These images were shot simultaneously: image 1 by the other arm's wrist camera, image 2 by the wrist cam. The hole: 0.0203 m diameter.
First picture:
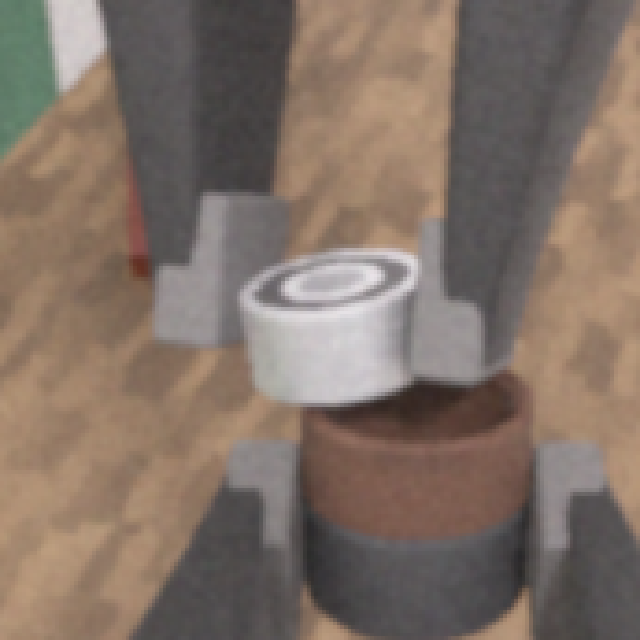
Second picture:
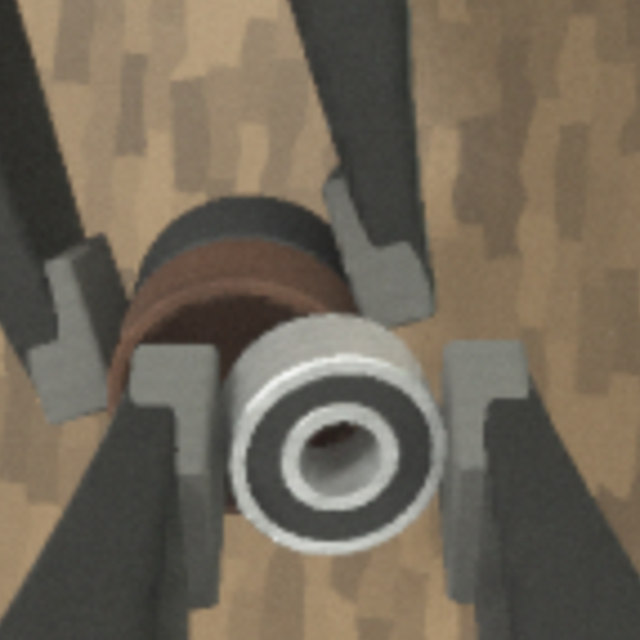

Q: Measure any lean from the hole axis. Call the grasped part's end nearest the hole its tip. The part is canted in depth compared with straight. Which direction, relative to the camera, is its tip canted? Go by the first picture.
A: Toward the camera
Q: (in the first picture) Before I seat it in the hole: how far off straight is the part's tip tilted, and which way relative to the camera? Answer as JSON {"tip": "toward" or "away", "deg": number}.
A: {"tip": "toward", "deg": 2}
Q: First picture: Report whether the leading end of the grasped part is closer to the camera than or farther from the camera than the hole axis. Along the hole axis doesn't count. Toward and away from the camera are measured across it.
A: Farther
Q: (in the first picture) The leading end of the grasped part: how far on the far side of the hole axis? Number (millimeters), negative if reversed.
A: 2
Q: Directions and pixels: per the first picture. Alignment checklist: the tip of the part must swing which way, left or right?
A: left
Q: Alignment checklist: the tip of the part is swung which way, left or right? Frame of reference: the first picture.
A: right
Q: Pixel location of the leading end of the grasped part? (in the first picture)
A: [346, 364]
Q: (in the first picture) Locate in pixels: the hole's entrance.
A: [417, 393]
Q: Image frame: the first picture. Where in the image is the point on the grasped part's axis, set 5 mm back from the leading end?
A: [338, 319]
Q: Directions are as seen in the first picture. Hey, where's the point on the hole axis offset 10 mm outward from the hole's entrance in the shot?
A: [418, 304]
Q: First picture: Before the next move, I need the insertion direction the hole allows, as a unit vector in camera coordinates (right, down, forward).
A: [-0.02, 0.90, 0.43]
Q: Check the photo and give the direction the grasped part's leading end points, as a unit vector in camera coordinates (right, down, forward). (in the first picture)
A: [0.12, 0.91, 0.40]
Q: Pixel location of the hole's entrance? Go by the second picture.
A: [240, 402]
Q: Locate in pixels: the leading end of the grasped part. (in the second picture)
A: [324, 411]
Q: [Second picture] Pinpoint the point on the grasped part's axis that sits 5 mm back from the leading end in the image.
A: [332, 436]
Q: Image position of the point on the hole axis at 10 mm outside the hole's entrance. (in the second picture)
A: [234, 456]
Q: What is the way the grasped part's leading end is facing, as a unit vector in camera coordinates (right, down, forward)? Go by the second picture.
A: [-0.21, -0.36, 0.91]
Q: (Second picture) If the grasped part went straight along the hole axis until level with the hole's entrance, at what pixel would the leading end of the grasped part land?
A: [324, 399]
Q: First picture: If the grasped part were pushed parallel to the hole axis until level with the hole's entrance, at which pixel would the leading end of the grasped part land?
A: [346, 384]
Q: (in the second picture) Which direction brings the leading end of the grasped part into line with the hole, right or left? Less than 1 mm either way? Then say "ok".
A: Left
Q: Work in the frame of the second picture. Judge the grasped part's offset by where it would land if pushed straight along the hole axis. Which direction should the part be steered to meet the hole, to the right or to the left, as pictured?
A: It should be steered to the left.
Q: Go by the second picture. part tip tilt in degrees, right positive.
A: -8
